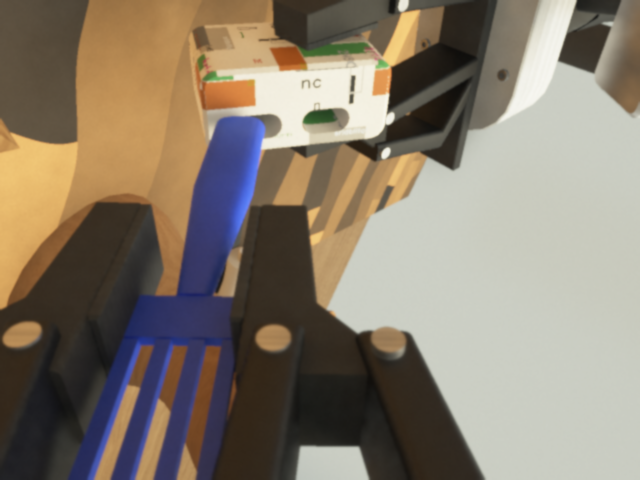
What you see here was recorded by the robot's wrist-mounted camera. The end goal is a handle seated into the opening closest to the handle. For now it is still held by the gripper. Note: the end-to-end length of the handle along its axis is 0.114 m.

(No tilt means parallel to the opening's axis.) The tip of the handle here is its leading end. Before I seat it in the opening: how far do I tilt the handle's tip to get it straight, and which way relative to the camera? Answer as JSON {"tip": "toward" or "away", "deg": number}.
{"tip": "toward", "deg": 8}
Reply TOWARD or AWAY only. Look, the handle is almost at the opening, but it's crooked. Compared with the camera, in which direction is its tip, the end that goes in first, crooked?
AWAY
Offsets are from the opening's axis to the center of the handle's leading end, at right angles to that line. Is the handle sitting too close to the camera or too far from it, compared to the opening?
Too close
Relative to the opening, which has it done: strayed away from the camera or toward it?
toward
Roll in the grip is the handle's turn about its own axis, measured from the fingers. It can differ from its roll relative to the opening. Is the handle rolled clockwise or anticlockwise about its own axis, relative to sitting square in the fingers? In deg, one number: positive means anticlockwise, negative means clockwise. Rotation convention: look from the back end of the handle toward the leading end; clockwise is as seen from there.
0
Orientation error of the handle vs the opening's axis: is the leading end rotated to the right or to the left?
right
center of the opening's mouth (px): (257,127)
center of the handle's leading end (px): (241,122)
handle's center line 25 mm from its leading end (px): (230,164)
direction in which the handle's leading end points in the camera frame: [0.00, -0.59, 0.81]
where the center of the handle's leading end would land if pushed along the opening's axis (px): (241,120)
